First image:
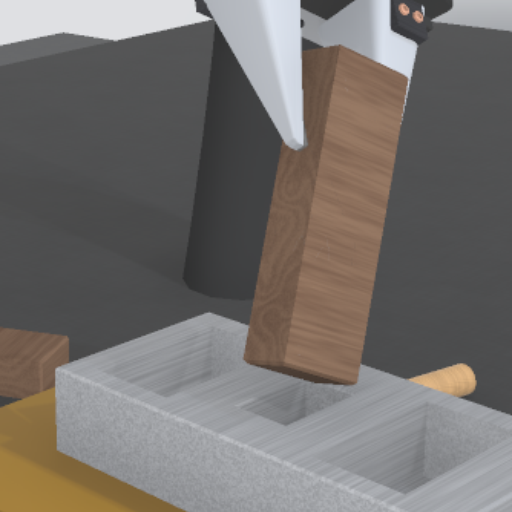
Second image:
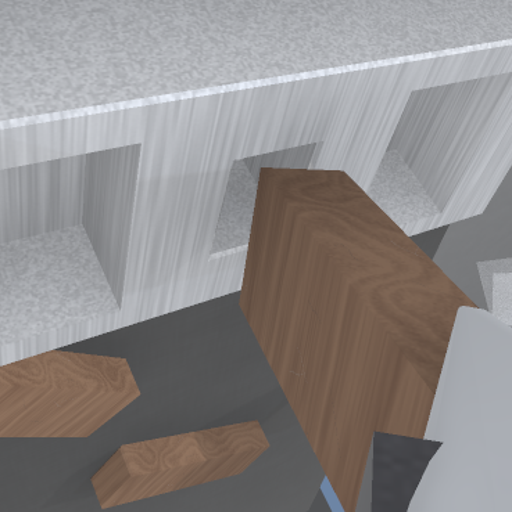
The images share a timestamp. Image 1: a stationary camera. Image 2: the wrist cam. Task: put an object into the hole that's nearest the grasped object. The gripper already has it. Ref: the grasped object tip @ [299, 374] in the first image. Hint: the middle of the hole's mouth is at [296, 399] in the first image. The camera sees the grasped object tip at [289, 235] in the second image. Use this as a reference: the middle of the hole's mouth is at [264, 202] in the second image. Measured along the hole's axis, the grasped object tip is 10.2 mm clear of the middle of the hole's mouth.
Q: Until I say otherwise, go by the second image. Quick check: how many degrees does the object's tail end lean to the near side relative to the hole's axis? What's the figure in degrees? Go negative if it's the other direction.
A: 30.1

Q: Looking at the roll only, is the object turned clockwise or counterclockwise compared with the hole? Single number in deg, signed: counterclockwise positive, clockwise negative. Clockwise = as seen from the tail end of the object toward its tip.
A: -8.0

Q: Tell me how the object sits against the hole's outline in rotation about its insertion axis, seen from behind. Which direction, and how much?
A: Clockwise, 8.0 degrees

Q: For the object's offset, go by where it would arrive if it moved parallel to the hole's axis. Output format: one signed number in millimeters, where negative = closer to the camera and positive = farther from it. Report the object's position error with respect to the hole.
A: 2

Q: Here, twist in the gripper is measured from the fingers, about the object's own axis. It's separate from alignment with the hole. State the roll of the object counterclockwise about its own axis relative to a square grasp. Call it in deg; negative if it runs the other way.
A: 0.0
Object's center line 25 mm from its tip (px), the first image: [312, 303]
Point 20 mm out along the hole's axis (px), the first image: [297, 345]
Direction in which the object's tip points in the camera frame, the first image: [-0.19, 0.97, -0.15]
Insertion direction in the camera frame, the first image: [0.02, 0.94, 0.33]
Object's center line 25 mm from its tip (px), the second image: [325, 286]
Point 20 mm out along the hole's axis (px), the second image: [301, 267]
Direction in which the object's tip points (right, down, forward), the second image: [-0.43, -0.38, 0.82]
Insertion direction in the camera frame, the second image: [-0.51, -0.73, 0.45]
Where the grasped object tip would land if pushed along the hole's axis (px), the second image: [270, 203]
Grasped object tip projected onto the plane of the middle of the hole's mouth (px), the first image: [298, 402]

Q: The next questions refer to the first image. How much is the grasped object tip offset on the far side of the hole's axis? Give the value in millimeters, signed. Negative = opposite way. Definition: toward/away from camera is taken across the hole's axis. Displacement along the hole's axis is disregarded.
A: -2

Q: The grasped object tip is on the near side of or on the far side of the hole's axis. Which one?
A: Near side
